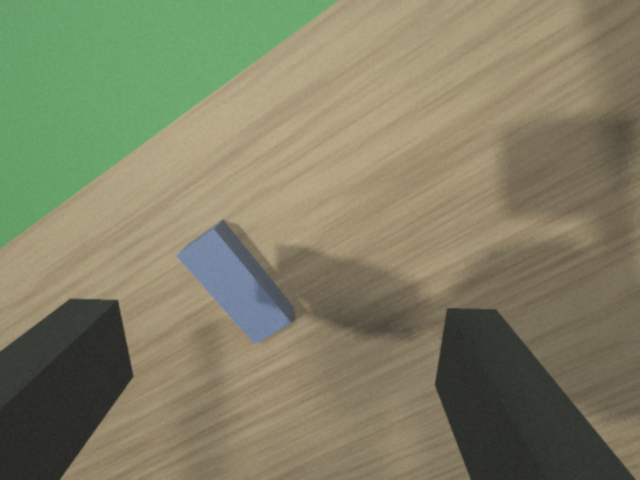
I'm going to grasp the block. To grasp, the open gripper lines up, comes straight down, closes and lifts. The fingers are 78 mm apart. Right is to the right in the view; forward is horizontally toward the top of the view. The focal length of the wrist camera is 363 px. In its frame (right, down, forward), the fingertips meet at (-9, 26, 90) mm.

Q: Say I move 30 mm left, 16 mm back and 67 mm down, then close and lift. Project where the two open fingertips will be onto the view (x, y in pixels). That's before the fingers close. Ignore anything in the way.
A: (144, 277) and (322, 281)

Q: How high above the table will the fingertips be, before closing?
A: 6 mm

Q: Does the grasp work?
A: Yes

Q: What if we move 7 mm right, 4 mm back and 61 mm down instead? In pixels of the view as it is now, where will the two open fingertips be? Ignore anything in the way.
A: (222, 258) and (413, 262)
